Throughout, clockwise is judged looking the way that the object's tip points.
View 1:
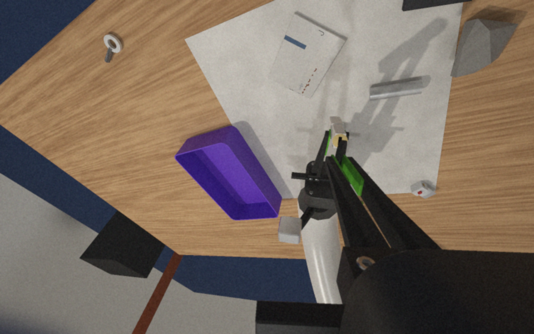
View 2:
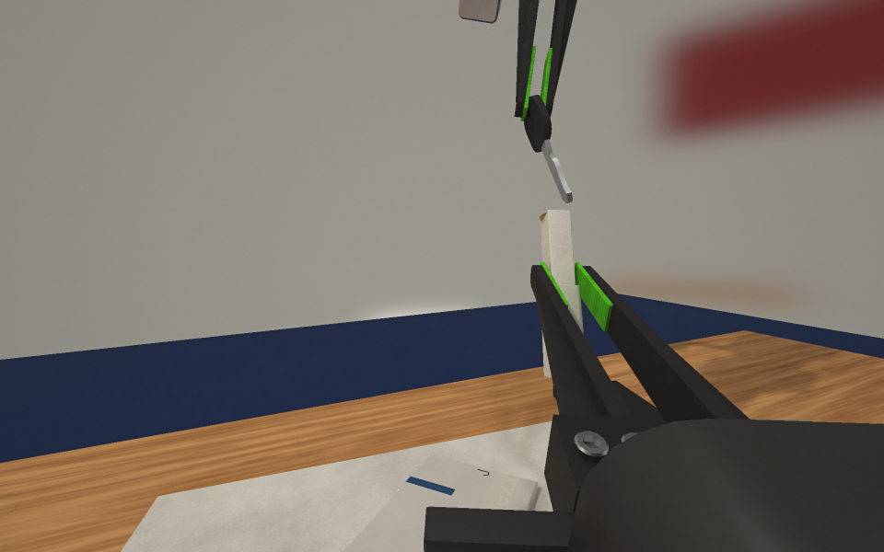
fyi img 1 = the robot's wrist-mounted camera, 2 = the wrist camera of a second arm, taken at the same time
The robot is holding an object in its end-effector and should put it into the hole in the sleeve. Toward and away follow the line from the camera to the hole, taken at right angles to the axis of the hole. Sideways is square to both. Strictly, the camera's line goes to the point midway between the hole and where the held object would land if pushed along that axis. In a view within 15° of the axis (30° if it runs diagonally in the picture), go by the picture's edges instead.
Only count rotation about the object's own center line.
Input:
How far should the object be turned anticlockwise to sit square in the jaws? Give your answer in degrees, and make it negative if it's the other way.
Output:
0
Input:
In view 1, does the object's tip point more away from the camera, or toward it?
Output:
Away
